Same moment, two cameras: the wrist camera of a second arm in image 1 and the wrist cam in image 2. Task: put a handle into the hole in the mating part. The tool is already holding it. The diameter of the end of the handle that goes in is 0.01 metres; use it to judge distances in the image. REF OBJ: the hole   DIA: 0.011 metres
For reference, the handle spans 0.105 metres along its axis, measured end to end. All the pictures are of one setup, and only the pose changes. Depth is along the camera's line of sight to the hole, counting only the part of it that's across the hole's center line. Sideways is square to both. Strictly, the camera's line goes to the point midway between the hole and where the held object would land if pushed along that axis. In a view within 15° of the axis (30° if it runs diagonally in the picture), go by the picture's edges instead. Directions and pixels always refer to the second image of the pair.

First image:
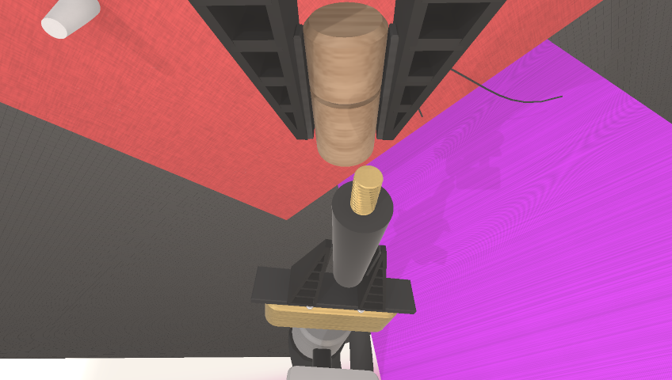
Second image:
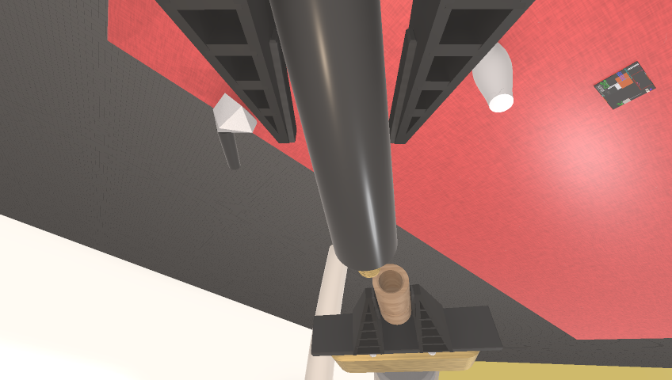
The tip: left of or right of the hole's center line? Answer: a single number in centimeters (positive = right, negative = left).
-0.78
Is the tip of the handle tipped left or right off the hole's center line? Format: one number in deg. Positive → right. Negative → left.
-3.2
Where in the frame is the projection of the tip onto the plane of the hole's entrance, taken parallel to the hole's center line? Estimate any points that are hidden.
(373, 282)

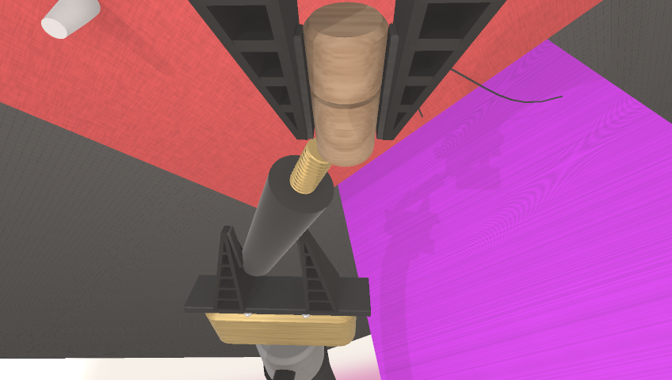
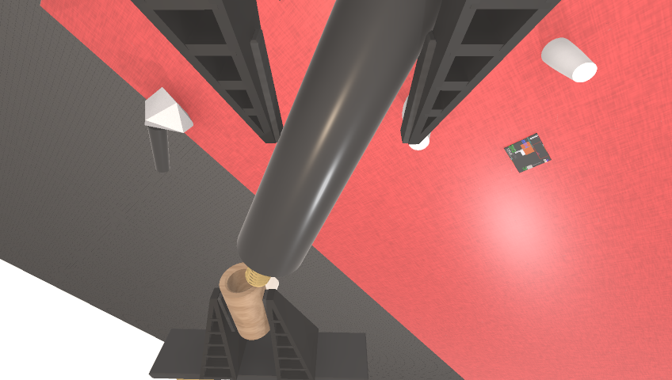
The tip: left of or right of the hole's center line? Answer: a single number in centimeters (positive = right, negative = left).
0.61
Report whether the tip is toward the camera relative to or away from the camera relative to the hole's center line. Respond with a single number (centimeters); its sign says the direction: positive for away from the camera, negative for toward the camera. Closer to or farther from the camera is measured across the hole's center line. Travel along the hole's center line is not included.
-0.34
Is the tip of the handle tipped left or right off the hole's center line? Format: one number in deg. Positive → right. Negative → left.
-22.1
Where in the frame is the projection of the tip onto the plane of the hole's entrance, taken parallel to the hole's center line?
(258, 279)

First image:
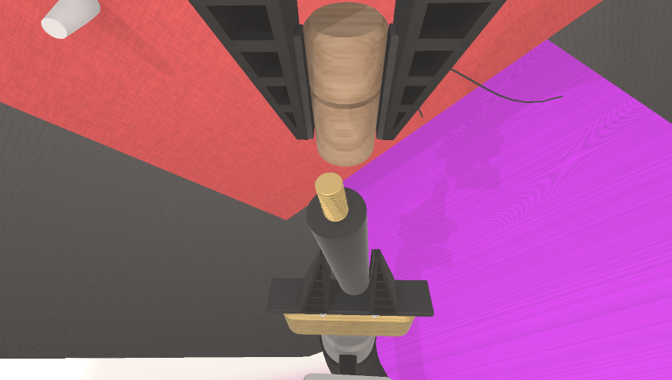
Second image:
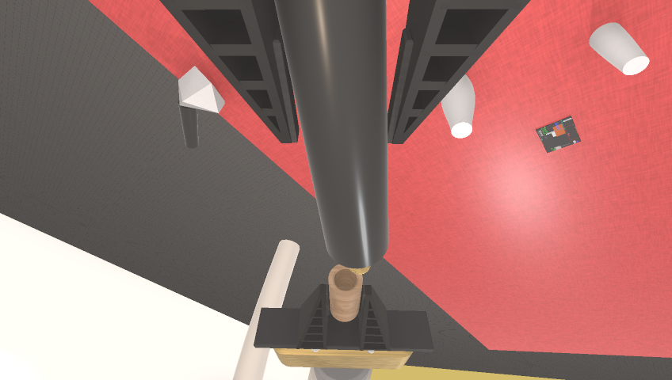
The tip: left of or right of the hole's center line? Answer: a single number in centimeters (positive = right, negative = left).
0.58
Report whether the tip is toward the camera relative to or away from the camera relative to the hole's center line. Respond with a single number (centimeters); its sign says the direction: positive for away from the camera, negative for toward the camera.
-0.14
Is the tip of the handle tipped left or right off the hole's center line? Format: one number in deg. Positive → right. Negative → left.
6.2
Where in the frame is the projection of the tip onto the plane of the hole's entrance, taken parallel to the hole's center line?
(357, 282)

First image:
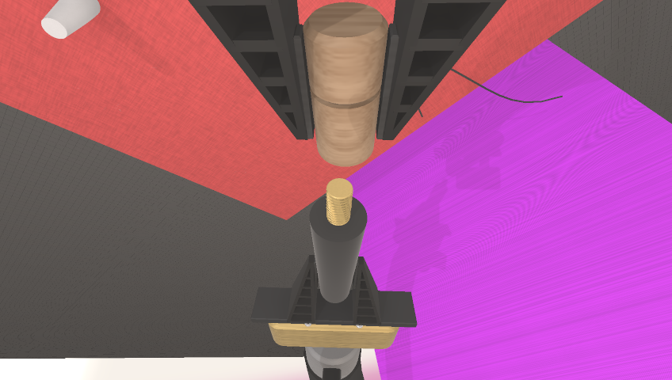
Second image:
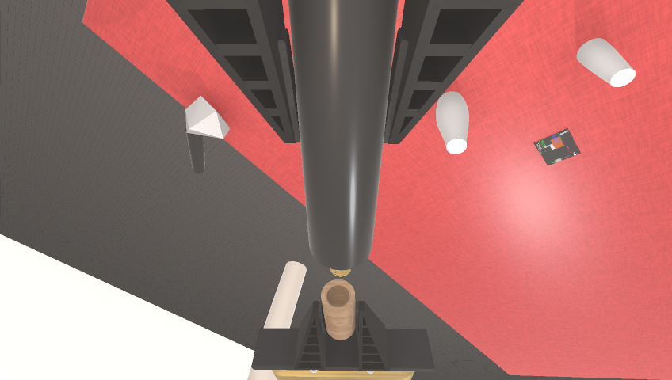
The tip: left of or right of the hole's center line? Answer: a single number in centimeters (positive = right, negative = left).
0.21
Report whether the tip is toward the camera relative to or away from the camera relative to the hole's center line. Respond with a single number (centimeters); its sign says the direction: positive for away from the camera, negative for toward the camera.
0.04
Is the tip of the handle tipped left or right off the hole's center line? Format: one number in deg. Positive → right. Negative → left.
-2.2
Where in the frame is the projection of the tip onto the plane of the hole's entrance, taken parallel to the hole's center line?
(342, 293)

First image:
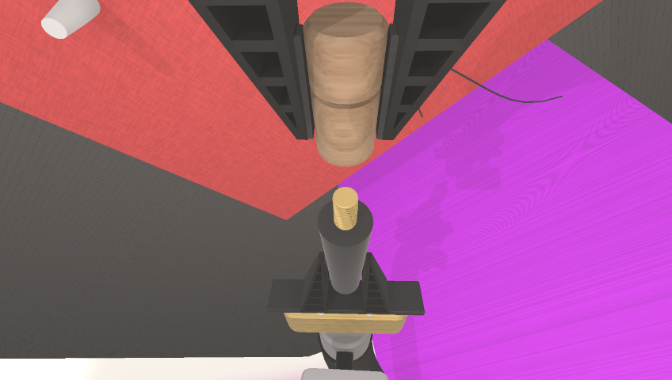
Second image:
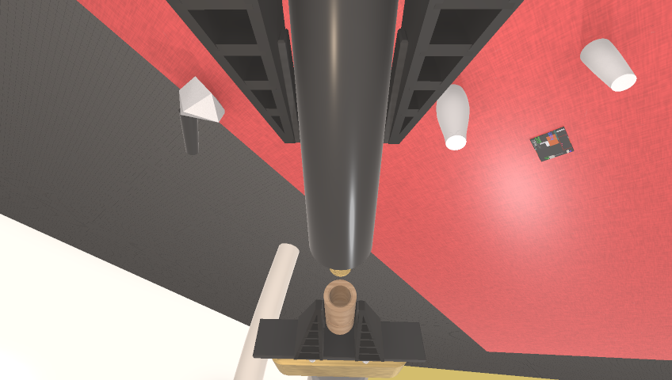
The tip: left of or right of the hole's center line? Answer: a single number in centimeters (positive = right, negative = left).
0.00
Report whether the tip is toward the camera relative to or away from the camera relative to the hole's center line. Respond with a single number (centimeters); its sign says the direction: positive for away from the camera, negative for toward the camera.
0.00
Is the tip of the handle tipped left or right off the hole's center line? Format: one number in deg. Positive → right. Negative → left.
0.0
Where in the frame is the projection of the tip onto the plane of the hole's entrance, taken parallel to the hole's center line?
(340, 294)

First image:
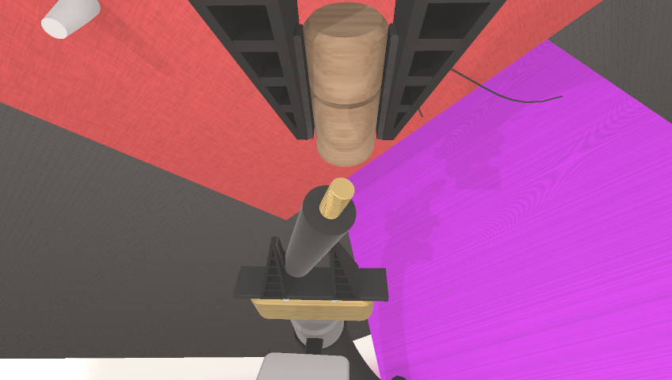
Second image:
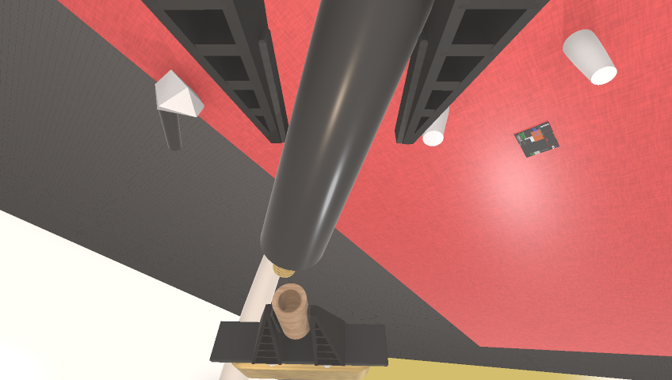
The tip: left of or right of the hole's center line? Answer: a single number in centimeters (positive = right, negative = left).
0.20
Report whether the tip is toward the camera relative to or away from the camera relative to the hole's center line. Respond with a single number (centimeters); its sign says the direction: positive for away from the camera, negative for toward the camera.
0.23
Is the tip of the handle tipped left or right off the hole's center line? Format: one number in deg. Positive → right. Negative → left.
-17.6
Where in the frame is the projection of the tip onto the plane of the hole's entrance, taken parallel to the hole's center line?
(292, 293)
